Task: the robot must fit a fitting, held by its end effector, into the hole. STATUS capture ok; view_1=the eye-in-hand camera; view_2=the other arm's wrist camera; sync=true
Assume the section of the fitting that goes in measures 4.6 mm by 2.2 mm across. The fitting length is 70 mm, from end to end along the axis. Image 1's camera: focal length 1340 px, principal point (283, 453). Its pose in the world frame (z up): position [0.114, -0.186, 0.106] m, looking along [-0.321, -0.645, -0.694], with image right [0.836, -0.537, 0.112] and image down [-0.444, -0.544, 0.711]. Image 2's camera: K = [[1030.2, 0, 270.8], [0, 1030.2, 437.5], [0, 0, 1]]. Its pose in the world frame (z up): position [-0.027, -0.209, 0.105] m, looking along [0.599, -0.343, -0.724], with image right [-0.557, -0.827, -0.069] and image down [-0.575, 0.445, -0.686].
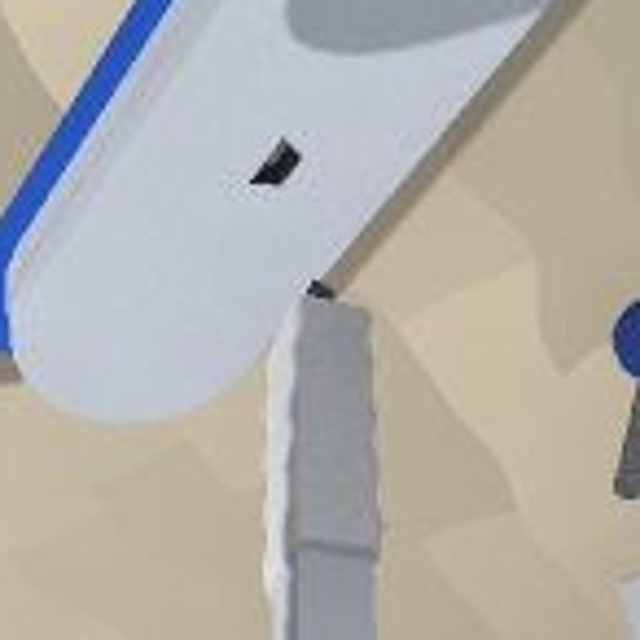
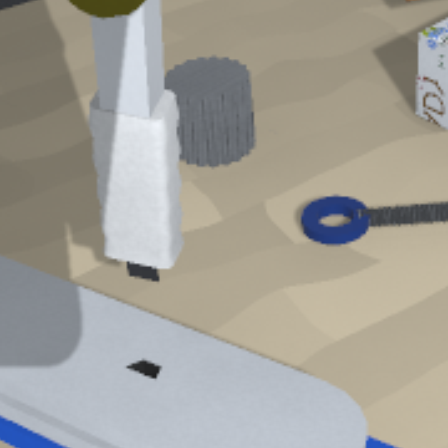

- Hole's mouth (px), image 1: (279, 166)
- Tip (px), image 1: (316, 298)
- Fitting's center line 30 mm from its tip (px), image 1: (322, 592)
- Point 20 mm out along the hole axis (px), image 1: (330, 311)
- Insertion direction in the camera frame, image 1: [-0.22, -0.75, 0.63]
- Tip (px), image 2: (146, 273)
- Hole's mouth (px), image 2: (146, 368)
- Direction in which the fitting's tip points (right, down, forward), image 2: [-0.04, 0.60, 0.80]
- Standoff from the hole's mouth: 16.9 mm
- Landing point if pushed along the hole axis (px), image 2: (154, 369)
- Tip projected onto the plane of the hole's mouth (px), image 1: (275, 177)

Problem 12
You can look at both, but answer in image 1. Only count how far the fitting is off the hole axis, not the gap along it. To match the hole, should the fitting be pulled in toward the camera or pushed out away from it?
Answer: Pulled in

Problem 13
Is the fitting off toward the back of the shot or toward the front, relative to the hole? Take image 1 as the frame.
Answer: Toward the back

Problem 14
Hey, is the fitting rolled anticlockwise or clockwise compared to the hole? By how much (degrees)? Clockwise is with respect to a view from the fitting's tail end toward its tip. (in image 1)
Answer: Anticlockwise, 19 degrees

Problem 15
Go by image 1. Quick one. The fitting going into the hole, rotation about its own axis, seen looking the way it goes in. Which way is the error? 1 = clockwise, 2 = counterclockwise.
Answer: 2

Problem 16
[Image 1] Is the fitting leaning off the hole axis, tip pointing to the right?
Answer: Yes

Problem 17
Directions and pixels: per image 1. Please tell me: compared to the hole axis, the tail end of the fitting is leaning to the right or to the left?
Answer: Left
